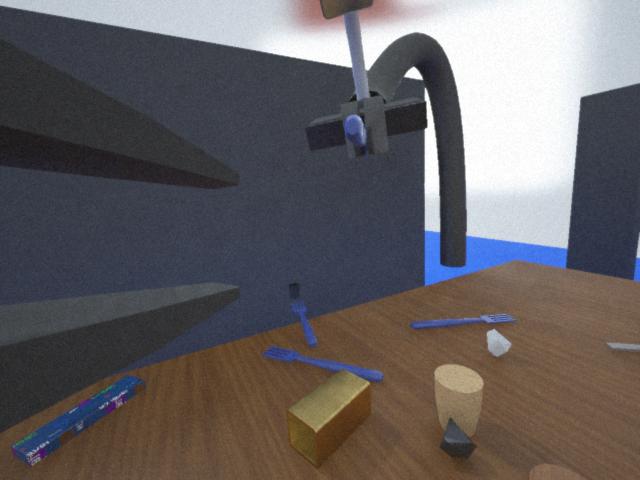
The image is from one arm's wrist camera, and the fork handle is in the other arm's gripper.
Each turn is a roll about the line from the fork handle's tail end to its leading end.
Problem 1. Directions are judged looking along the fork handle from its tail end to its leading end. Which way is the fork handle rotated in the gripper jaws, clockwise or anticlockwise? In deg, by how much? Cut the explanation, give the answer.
11.8° anticlockwise
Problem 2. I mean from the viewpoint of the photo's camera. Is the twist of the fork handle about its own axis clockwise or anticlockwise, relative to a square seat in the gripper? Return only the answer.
Clockwise
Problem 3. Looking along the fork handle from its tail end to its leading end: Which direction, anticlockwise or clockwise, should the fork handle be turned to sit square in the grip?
Clockwise
